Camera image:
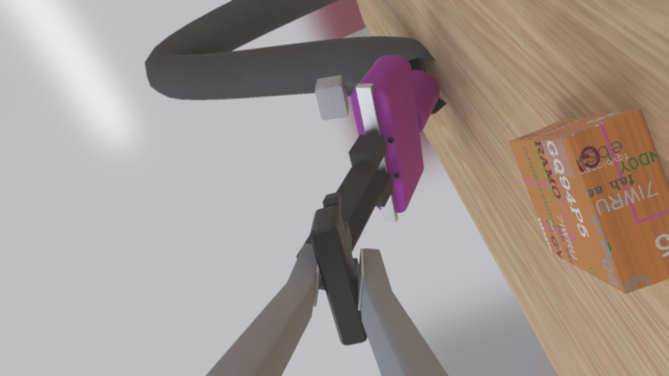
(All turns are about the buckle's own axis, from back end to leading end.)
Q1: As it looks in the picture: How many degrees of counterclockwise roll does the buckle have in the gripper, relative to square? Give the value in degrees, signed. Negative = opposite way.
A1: 19

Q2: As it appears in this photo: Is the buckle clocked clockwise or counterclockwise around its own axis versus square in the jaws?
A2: counterclockwise

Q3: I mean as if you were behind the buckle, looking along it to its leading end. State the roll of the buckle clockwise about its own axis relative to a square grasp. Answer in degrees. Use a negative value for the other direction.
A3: -19
